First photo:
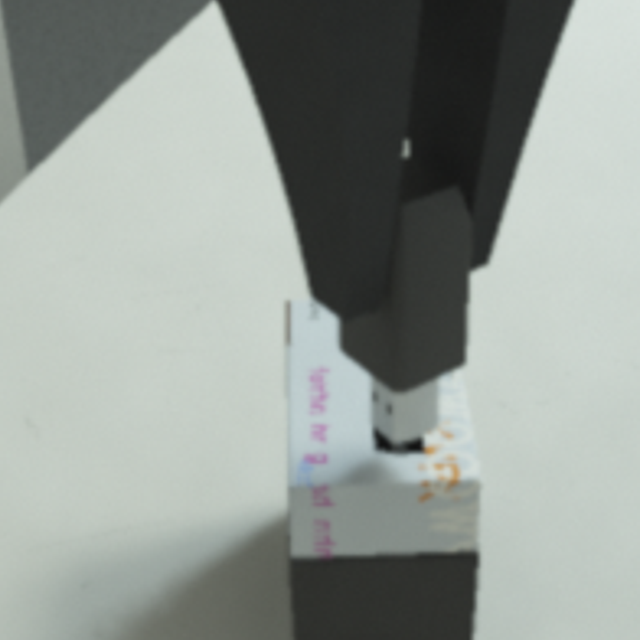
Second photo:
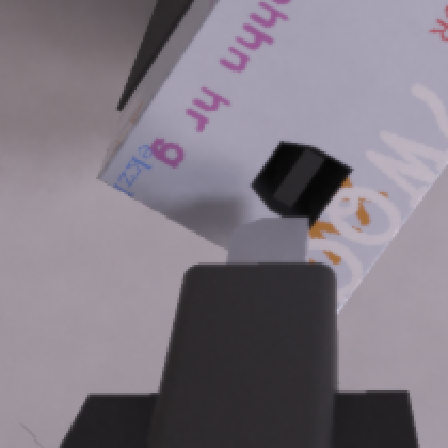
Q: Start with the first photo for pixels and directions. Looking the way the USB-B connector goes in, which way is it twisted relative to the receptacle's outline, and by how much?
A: Counterclockwise, 33°
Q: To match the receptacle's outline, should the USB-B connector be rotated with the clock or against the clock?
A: with
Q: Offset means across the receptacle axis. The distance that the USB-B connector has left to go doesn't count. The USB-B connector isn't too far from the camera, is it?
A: No, it isn't.
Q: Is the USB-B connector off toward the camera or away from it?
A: toward
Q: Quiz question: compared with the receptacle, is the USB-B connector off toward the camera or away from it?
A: Toward it
